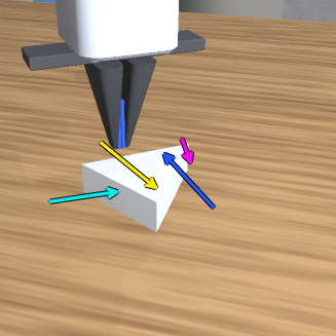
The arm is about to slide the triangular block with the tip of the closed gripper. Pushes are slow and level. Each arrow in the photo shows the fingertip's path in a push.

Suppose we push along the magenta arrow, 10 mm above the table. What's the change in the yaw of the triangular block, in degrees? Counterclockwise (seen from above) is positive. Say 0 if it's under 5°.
-20
